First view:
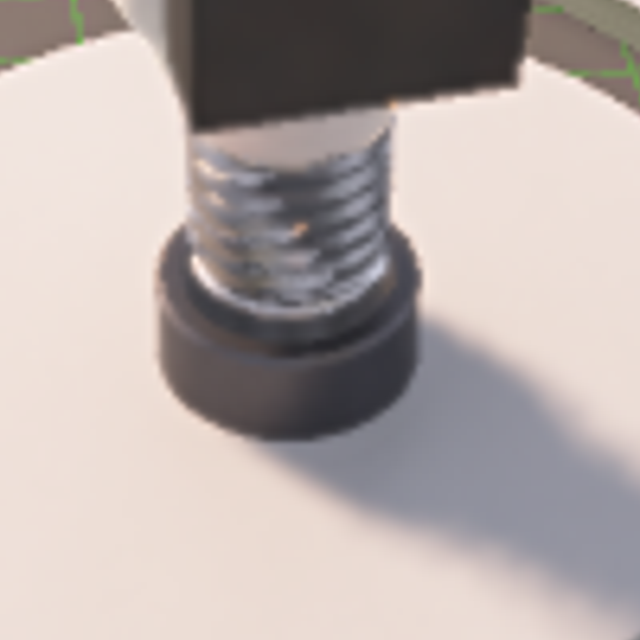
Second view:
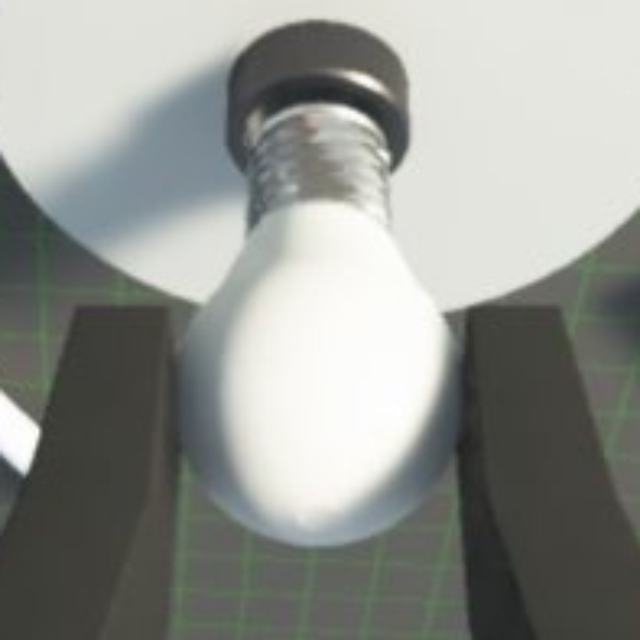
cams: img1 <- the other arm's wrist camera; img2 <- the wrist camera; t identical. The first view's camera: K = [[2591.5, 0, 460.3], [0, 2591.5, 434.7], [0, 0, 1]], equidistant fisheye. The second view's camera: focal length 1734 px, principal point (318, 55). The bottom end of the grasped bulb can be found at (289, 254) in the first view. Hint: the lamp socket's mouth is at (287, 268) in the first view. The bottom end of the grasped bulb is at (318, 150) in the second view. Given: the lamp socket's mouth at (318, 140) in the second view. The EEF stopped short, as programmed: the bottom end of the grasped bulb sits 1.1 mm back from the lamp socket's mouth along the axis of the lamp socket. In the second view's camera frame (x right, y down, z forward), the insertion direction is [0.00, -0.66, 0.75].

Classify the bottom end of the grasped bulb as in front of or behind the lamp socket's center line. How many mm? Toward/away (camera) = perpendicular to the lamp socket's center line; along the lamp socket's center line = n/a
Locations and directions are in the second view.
0 mm

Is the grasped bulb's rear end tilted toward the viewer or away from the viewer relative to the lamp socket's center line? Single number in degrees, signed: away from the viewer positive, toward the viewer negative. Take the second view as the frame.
0

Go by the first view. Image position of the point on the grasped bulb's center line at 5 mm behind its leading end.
(289, 189)

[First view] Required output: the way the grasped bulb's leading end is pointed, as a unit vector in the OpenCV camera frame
[-0.04, 0.69, 0.72]

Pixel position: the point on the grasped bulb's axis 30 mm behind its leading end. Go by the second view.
(318, 447)

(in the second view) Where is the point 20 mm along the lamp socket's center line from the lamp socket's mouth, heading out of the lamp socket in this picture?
(318, 324)

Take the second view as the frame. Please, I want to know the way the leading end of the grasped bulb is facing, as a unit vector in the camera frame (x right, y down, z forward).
[0.00, -0.66, 0.75]

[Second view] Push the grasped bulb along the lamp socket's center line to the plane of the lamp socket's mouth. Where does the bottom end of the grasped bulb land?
(318, 141)

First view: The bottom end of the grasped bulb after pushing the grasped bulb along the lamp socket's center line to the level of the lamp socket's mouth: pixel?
(289, 268)
